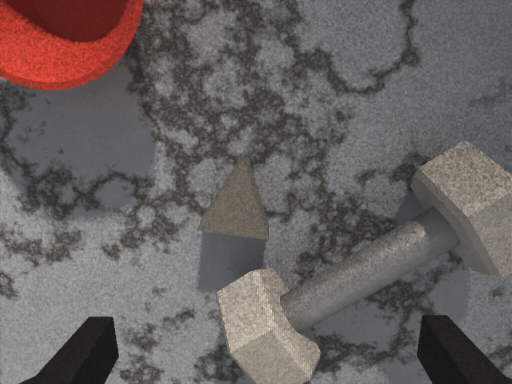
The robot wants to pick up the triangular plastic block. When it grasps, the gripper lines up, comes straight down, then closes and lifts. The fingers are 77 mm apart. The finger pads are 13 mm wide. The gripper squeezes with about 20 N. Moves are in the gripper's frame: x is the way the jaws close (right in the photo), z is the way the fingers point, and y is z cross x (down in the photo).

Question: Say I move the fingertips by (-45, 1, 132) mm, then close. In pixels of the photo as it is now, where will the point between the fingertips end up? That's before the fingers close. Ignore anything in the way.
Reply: (189, 191)

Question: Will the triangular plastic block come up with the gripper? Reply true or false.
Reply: false

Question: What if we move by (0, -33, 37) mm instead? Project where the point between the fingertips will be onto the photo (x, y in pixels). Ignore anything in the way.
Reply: (263, 176)

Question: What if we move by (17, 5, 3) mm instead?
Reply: (330, 345)

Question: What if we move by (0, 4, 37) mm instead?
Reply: (265, 275)
